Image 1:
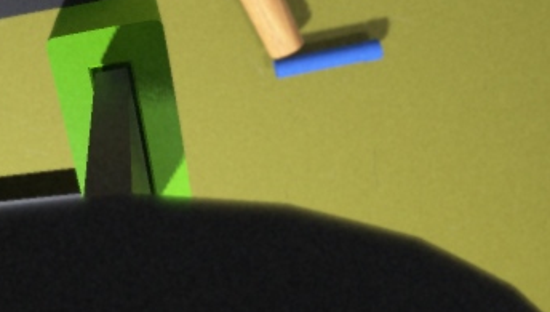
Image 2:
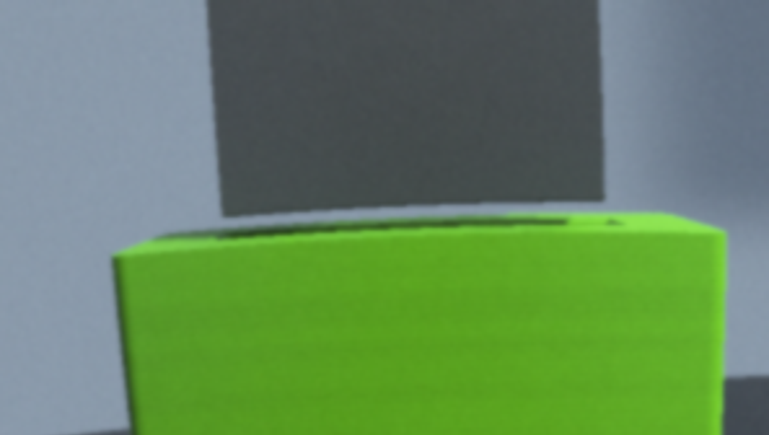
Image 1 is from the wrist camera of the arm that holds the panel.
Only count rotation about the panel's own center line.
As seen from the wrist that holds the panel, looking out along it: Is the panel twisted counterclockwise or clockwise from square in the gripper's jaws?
Counterclockwise
